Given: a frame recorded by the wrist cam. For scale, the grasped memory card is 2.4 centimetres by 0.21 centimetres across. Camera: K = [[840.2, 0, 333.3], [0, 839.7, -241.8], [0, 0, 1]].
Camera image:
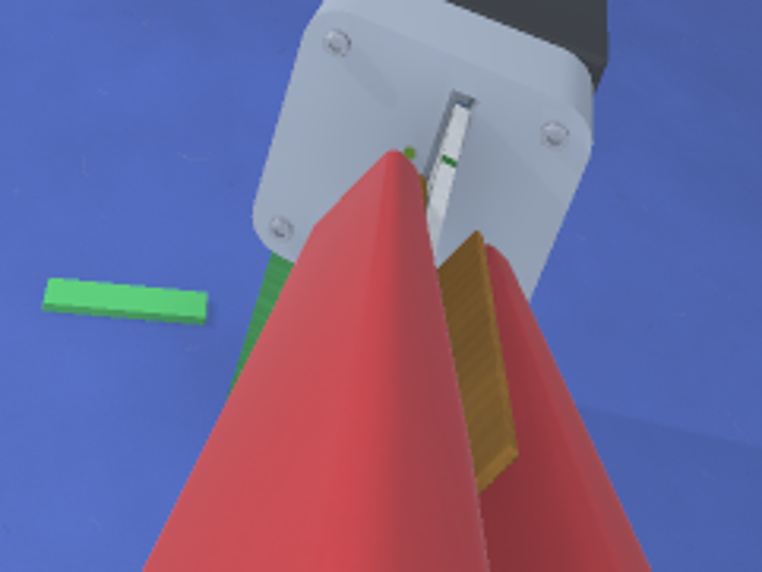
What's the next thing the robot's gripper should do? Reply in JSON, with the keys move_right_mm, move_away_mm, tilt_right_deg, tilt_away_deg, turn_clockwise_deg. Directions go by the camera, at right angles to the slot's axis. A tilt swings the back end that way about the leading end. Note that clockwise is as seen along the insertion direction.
{"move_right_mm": -0.1, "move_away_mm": -0.1, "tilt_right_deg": 0, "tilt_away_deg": 0, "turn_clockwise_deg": 0}
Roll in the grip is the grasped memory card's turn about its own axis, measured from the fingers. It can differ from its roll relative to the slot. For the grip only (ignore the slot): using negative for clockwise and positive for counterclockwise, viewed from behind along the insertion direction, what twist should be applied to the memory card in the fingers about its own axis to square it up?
-26°
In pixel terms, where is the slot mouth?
(440, 165)
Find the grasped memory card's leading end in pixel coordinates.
(440, 167)
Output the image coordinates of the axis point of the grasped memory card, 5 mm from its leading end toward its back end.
(434, 189)
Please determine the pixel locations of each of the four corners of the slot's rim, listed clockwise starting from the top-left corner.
(455, 95), (473, 102), (425, 233), (408, 225)
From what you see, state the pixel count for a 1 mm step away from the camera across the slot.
5.7
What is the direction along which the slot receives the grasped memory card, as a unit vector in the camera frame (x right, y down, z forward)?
[0.29, -0.19, 0.94]
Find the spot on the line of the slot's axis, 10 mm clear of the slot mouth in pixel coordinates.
(428, 211)
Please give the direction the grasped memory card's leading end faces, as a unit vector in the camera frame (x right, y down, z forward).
[0.29, -0.19, 0.94]
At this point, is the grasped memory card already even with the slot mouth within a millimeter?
yes
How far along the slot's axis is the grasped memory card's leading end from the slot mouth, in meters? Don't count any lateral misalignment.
0.0002 m
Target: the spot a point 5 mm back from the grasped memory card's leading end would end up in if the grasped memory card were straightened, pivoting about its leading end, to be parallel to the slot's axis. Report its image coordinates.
(434, 189)
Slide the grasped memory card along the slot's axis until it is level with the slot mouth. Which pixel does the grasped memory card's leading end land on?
(441, 166)
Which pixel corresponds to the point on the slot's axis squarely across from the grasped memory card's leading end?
(440, 166)
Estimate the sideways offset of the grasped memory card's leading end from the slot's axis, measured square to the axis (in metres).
0.0002 m
